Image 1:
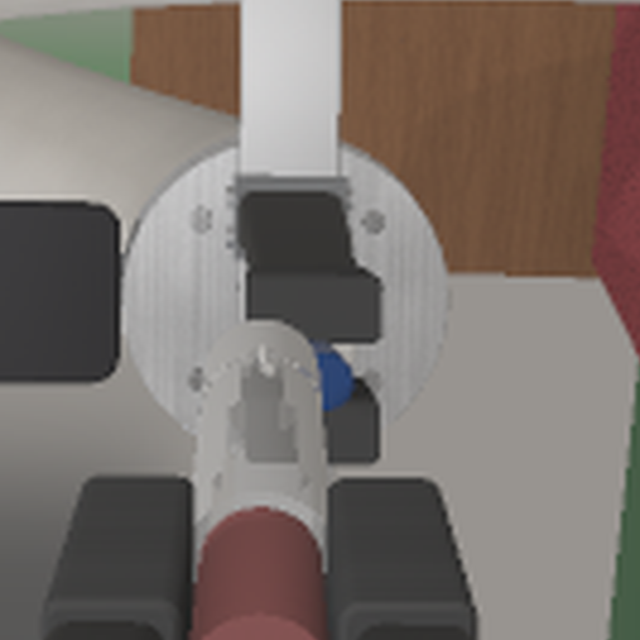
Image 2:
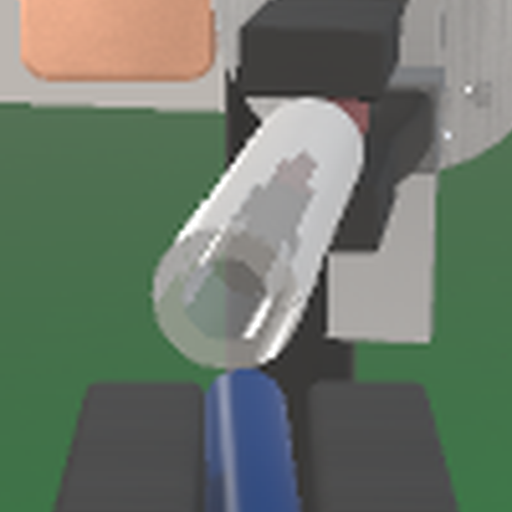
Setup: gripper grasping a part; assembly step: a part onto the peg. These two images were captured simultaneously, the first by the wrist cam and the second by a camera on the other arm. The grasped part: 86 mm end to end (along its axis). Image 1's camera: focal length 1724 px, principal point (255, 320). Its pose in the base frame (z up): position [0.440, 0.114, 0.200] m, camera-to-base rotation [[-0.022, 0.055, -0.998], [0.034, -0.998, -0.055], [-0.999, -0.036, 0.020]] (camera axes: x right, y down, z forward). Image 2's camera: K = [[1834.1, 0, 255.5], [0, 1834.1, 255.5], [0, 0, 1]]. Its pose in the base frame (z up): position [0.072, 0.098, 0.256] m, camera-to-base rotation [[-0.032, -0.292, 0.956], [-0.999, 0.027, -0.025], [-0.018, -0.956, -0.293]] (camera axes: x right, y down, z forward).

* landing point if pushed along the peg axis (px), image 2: (226, 320)
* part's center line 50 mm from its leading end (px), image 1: (260, 514)
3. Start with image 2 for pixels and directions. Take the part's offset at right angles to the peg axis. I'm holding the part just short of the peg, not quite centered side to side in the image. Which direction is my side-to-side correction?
Rightward.
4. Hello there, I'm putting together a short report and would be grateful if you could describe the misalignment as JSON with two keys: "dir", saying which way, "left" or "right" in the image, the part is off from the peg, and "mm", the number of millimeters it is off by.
{"dir": "left", "mm": 1.0}
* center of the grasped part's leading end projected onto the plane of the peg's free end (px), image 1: (261, 369)
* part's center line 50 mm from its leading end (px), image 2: (296, 174)
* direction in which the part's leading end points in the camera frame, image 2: [-0.15, 0.27, -0.95]
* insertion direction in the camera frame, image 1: [-0.01, -0.06, 1.00]
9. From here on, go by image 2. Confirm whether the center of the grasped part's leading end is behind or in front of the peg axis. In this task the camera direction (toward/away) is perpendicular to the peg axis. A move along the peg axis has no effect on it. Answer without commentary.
in front
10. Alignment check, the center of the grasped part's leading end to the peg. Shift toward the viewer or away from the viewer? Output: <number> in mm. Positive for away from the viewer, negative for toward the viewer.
8.1
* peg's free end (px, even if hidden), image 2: (243, 406)
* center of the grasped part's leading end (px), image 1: (262, 373)
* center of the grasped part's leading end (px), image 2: (225, 300)
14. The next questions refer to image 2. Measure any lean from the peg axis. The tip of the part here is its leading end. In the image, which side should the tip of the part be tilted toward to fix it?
Right
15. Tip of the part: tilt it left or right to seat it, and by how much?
Right by 10°
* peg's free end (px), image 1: (325, 381)
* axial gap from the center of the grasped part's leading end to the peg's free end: 6.3 mm
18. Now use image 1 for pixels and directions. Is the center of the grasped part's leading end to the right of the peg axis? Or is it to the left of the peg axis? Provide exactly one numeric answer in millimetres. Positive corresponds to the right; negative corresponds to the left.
-8.0
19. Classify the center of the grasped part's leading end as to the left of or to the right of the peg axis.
left
